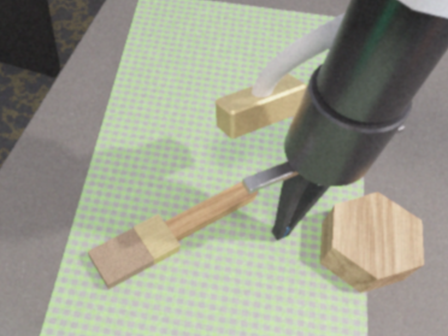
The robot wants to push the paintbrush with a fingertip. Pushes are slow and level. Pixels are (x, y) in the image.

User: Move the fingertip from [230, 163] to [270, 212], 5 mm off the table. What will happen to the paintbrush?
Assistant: It slides, and turns clockwise by about 20° (seen from above).
